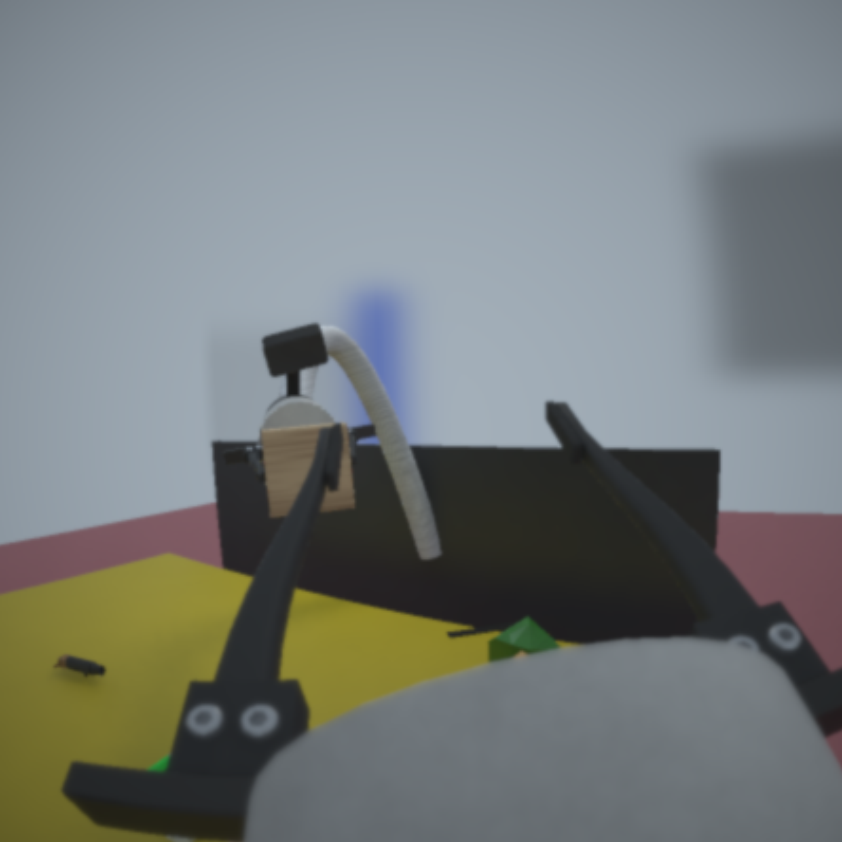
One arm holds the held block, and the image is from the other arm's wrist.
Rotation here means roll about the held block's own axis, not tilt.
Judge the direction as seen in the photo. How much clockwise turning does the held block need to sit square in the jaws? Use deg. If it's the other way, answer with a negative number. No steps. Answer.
-5
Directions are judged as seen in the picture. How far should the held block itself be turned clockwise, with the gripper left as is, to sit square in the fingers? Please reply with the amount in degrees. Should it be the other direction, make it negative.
-5
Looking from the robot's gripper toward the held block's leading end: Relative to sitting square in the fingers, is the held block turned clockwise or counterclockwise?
Counterclockwise
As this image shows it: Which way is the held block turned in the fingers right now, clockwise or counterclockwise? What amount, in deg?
5° clockwise
